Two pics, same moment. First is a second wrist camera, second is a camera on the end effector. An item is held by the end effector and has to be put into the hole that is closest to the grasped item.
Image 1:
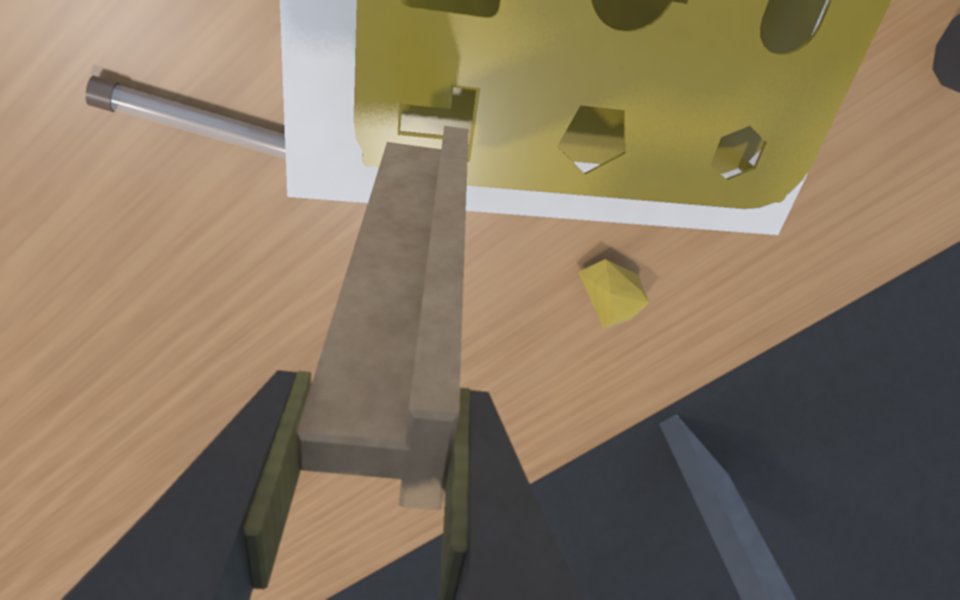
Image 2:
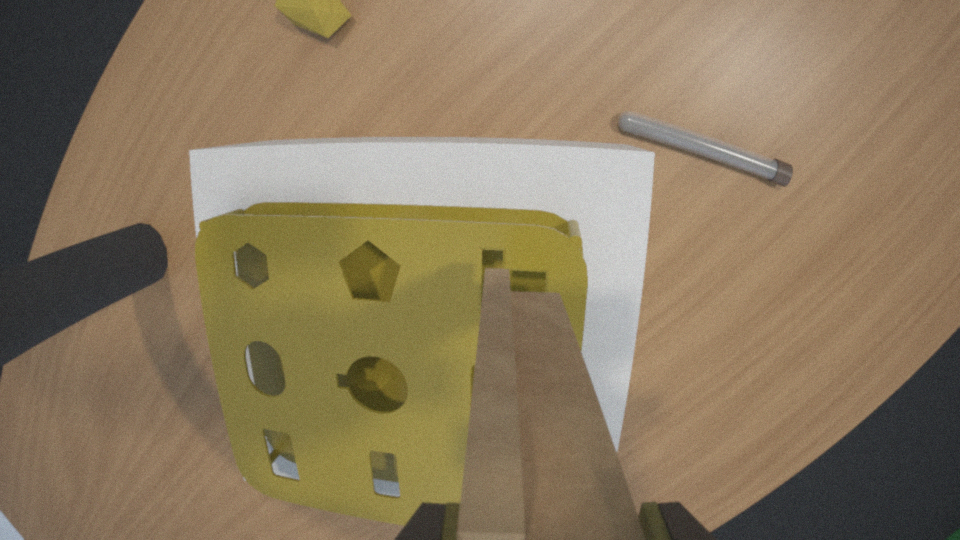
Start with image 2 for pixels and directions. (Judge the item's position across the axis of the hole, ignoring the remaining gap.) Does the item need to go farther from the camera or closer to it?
Farther from the camera, by 2.9 mm.

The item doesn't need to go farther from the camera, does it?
Yes, it does.

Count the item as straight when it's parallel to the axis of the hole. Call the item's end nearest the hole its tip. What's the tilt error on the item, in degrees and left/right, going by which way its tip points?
6° left

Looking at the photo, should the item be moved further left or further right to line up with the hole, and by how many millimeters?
Further left, 4.4 mm

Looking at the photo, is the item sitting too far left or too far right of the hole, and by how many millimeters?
Too far right, 4.4 mm

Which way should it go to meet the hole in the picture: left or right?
Left

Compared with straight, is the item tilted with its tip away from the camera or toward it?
It's tilted with its tip away from the camera.

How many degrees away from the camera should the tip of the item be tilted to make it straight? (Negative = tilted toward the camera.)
-3°

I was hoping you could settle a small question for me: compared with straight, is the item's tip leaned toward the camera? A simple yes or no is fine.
No
